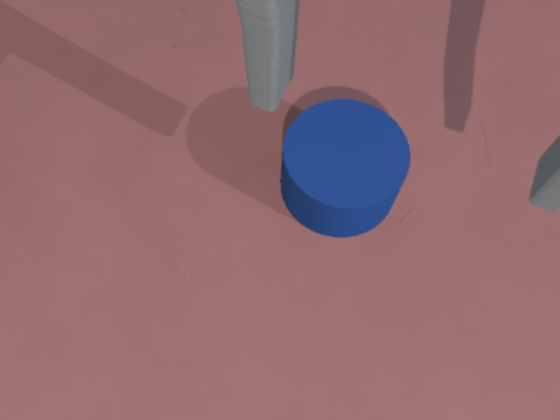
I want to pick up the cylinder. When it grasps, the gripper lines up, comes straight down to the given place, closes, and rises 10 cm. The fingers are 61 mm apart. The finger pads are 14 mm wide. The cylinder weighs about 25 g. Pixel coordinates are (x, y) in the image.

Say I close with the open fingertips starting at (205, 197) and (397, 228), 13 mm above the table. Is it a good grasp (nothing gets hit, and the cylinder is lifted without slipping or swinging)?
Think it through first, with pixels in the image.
Way in: clear.
The fingers overlap it by 8 mm from their tips.
They meet a corner or a slope.
That's too steep for friction to hold.
Answer: No
